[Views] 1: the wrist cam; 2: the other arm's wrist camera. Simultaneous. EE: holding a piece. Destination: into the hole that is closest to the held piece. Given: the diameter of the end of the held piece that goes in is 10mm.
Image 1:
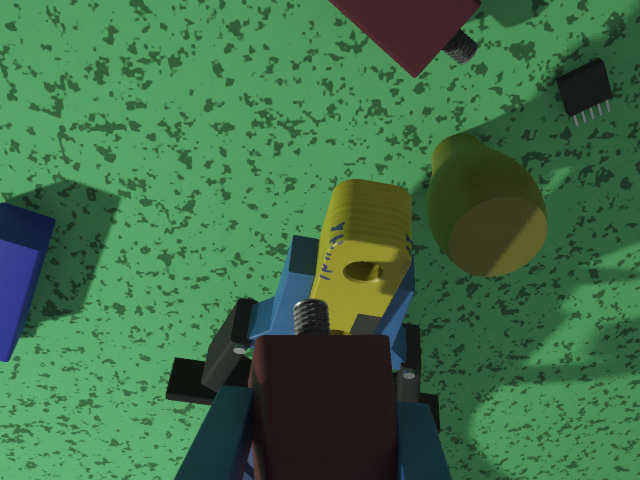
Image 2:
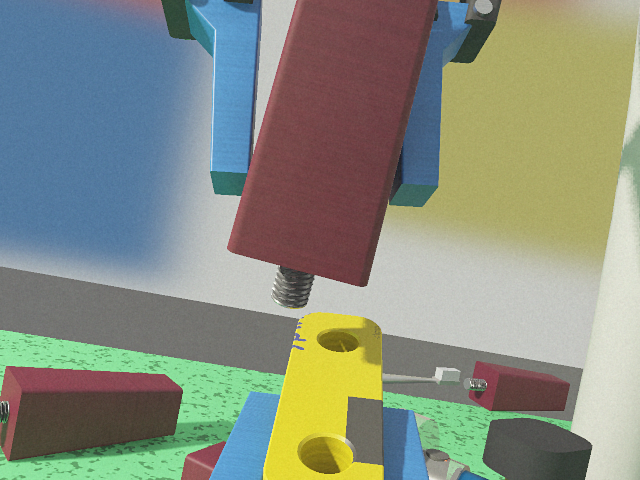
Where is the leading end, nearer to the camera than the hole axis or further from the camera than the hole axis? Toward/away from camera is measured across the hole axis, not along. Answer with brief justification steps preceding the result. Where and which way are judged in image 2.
Image 2: leading end at (289,299), hole at (338,339)
Image 1: leading end at (310,306), hole at (363,272)
Let g be the gap along the axis, d the offset away from image 2's camera, and s the offset to the right in image 2
s ≈ -14.1 mm
In image 2 it looks 8.7 mm out along the axis: 0.86 g + 0.52 d + 0.03 s = 8.7
In image 1 it looks 10.1 mm out along the axis: 0.85 g - 0.53 d + 0.08 s = 10.1
Solving: g = 11.9 mm, d = -2.1 mm
=> nearer

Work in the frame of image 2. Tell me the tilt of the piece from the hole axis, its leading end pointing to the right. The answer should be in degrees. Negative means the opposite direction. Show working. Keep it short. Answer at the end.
Leading end at (289,299)
50 mm back along its center line: (338,112)
If it were straight, that would be at (303,106)
The difference has a component of 36.1 px to the right
At about 4.37 px/mm, that's 36.1 / 4.37 = 8.3 mm
Its tail end leans asin(8.3 / 50) = 10° that way, so its leading end points to the left
=> -10
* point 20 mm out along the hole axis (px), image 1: (360,336)
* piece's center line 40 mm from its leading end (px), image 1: (321,453)
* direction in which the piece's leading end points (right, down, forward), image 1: [-0.09, -0.82, 0.56]
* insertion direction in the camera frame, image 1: [0.08, -0.81, 0.58]
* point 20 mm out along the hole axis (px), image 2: (346,272)
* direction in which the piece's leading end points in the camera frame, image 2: [-0.25, 0.90, 0.36]
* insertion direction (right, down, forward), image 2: [-0.09, 0.93, 0.37]
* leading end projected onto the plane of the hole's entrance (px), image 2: (286,339)
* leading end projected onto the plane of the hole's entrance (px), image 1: (314,270)
